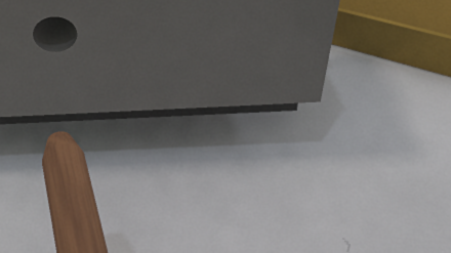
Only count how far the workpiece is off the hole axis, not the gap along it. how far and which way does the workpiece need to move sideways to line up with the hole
1.2 mm left
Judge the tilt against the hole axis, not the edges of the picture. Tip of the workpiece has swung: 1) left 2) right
1
